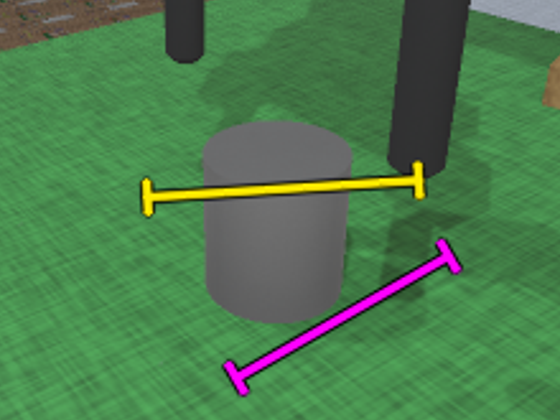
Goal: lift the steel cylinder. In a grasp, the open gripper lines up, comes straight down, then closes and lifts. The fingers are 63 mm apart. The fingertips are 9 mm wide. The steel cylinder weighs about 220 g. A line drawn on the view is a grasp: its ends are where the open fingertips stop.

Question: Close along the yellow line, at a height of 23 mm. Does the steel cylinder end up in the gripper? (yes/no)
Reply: yes
